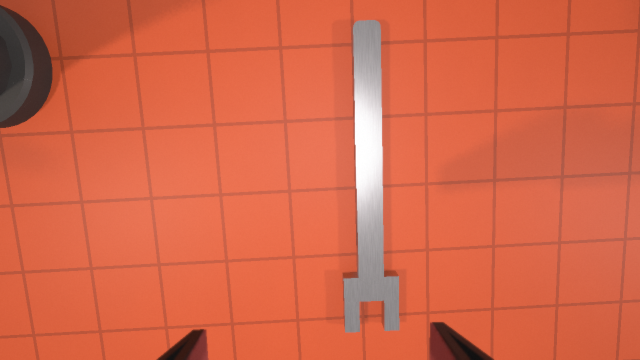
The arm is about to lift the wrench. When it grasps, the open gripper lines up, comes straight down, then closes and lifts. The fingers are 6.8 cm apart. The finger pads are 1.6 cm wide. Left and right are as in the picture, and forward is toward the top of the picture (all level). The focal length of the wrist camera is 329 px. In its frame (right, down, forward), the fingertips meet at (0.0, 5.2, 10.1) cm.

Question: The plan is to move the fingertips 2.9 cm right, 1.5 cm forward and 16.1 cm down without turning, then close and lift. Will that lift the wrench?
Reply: Yes

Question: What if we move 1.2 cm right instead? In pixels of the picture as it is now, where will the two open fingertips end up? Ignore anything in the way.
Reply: (247, 353) and (468, 346)

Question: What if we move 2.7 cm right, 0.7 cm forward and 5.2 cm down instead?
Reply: (302, 265) and (449, 261)

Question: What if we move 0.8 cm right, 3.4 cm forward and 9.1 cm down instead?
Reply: (271, 194) and (391, 191)

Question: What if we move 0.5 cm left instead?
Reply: (193, 353) and (414, 346)

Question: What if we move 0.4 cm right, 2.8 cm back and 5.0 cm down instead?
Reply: (252, 340) and (397, 335)

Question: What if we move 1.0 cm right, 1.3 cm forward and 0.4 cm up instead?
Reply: (237, 319) and (470, 312)
